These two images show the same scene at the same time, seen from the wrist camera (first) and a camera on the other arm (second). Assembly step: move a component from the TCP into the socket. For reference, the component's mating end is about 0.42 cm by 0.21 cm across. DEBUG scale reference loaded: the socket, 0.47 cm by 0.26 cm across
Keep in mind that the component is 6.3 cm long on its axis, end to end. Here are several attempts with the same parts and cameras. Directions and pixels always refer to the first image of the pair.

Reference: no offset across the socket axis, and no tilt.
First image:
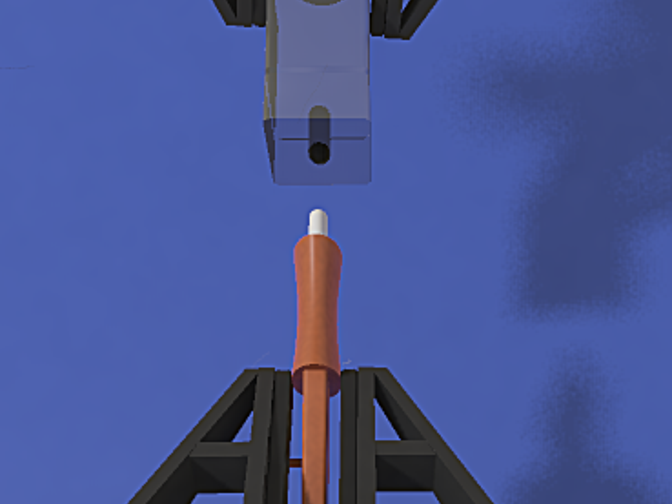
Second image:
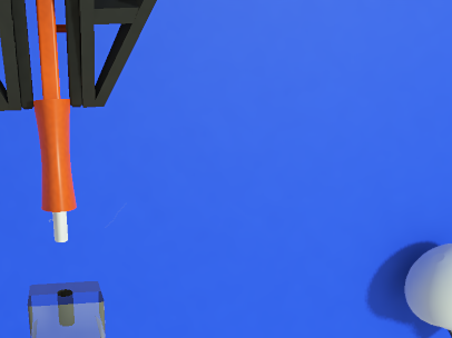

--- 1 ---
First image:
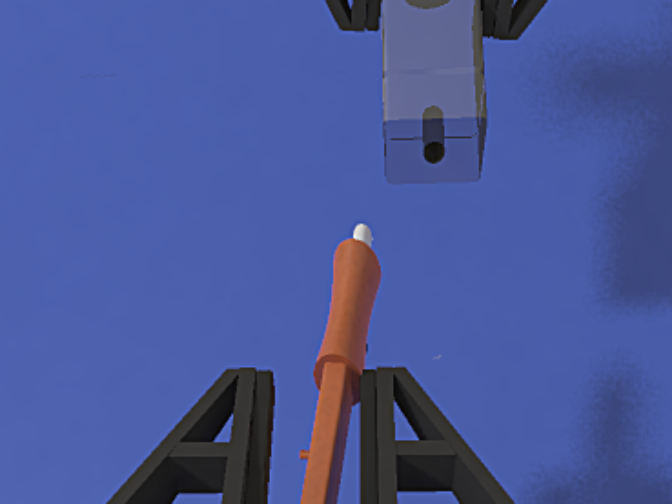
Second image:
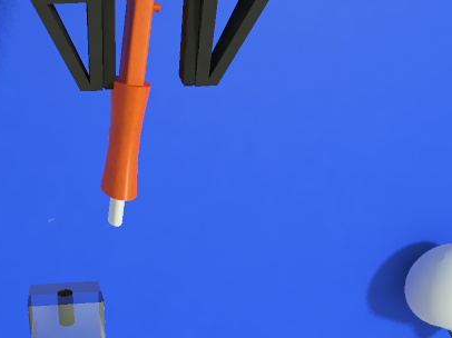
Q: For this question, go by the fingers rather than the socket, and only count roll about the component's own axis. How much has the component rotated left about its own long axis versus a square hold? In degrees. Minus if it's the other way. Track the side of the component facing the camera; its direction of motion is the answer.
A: +4
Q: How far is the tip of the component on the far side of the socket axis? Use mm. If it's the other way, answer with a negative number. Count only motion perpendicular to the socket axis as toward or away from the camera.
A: 0.0
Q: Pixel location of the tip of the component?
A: (363, 235)
